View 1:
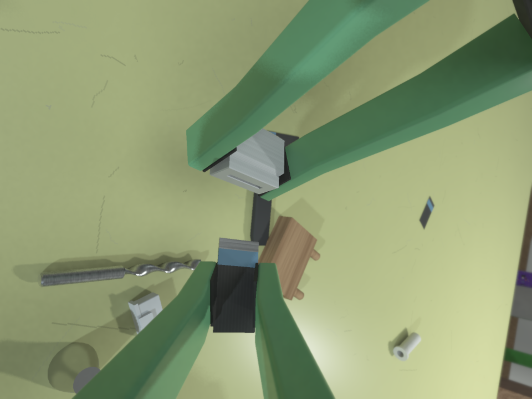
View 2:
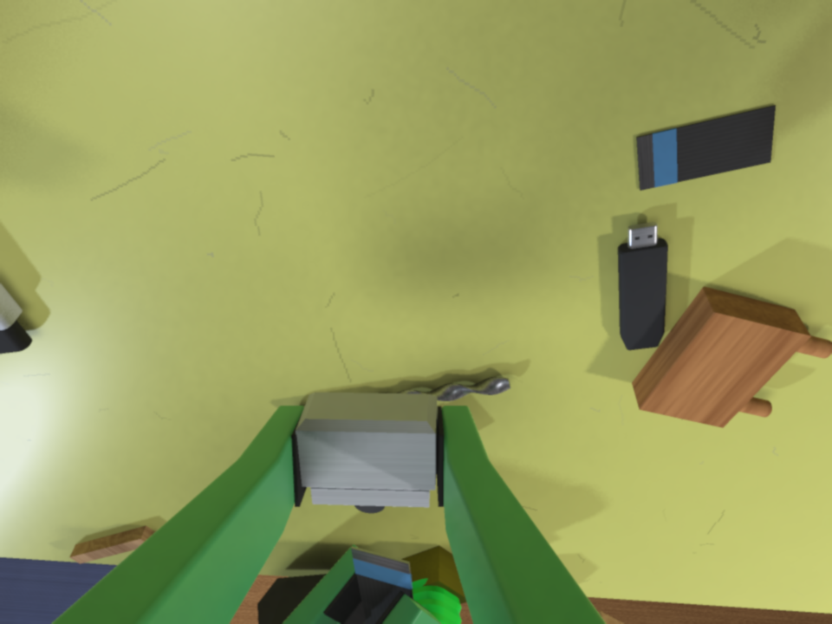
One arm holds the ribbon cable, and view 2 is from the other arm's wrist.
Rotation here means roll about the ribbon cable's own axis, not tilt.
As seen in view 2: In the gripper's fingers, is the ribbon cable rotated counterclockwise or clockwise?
counterclockwise
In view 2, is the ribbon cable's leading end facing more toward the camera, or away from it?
toward
